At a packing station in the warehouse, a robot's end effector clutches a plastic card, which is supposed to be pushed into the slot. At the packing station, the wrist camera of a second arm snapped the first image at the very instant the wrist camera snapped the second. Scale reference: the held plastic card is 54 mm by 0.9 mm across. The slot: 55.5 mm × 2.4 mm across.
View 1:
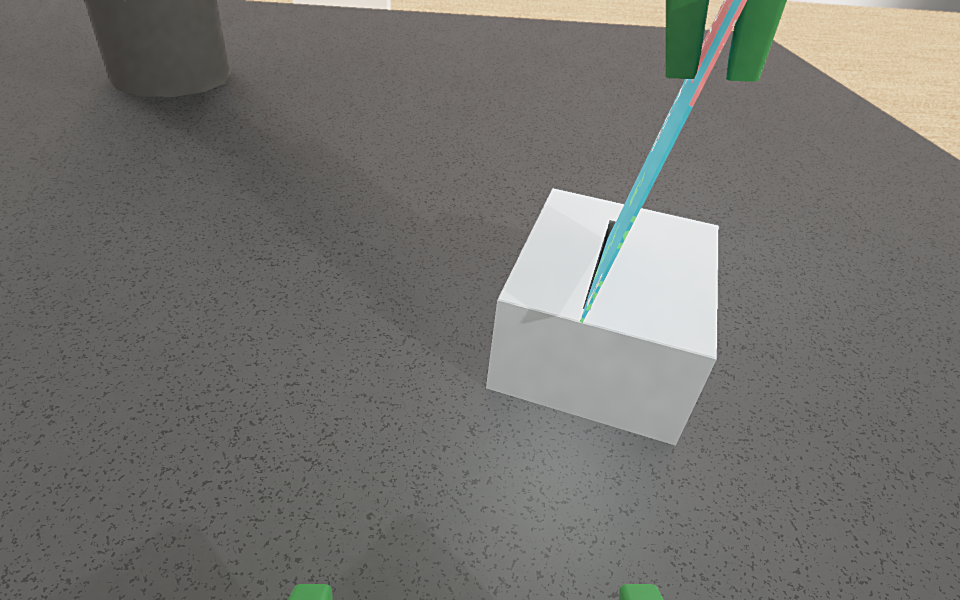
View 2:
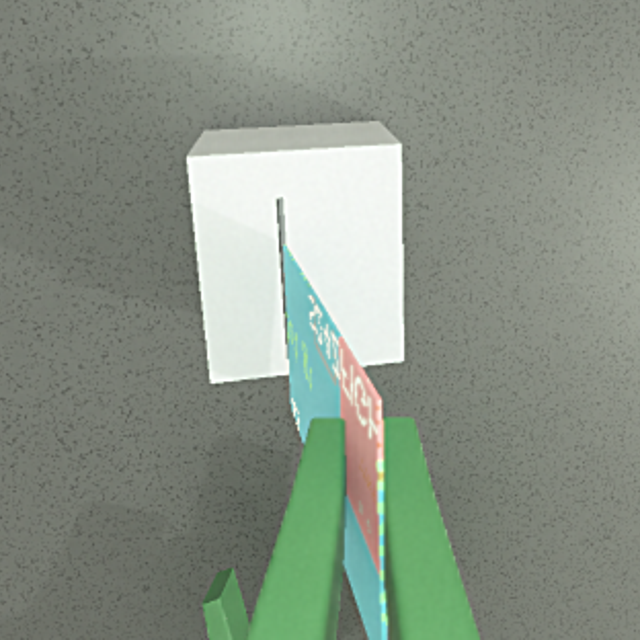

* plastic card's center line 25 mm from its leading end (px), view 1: (630, 207)
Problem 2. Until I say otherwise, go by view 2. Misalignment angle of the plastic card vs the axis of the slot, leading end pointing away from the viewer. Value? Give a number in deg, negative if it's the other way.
+5
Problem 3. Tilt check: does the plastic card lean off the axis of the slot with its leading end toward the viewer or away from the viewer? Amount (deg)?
5° away
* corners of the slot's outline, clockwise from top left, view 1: (609, 219), (615, 221), (590, 310), (582, 308)
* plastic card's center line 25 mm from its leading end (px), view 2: (305, 366)
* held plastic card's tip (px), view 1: (596, 275)
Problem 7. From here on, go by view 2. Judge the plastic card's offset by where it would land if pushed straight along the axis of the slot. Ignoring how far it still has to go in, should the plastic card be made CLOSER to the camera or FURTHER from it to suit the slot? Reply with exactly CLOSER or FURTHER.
CLOSER
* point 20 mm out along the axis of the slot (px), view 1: (614, 208)
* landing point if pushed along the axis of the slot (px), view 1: (594, 284)
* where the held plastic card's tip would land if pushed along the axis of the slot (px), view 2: (288, 321)
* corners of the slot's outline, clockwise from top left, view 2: (275, 197), (283, 197), (293, 357), (286, 358)
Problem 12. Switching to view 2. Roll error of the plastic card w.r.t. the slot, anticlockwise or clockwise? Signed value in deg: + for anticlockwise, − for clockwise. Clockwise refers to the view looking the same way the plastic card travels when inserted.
-1
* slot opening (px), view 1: (600, 260)
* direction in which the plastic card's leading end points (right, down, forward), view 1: [-0.26, 0.76, 0.60]
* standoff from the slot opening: 3.4 mm
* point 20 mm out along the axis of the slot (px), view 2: (285, 313)
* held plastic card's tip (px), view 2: (288, 326)
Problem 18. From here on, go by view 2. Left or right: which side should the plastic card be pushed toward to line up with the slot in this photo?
left
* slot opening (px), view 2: (285, 280)
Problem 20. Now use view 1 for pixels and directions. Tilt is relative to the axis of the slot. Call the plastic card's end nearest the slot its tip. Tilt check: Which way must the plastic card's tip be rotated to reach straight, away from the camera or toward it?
The tip must be rotated 4° away from the camera.
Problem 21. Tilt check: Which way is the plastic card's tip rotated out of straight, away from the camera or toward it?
The tip is rotated 4° toward the camera.
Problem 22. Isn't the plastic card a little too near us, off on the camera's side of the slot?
Yes
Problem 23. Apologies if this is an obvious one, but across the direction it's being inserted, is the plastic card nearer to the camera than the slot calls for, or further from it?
nearer
